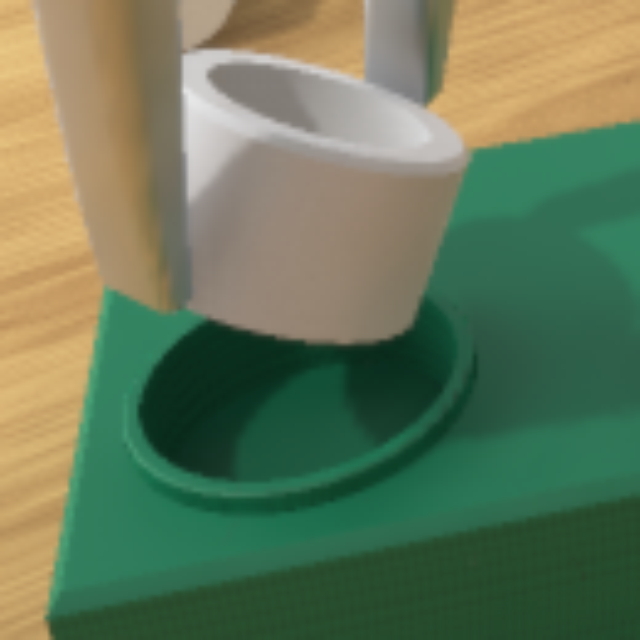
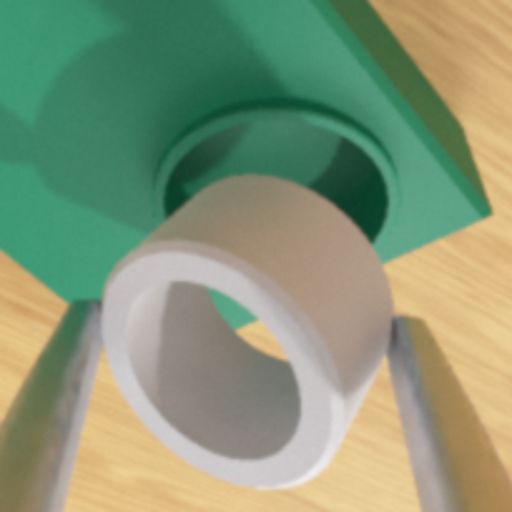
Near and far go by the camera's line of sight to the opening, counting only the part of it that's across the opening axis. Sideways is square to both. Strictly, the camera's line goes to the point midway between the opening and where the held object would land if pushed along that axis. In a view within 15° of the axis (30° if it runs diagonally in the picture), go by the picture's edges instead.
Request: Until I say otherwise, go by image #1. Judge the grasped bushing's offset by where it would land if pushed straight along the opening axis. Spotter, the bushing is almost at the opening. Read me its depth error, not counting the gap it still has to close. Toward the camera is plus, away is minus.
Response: -2 mm

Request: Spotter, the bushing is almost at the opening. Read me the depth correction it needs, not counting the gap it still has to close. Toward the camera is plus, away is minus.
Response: +2 mm

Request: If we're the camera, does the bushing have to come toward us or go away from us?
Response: toward us

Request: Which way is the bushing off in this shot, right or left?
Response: It's off to the left.

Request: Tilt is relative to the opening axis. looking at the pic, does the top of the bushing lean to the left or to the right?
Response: right

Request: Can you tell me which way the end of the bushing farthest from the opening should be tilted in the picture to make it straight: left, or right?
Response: Left

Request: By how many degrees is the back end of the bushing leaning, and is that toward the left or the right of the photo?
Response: 29°, toward the right.

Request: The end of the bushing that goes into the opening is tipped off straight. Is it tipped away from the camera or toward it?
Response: toward
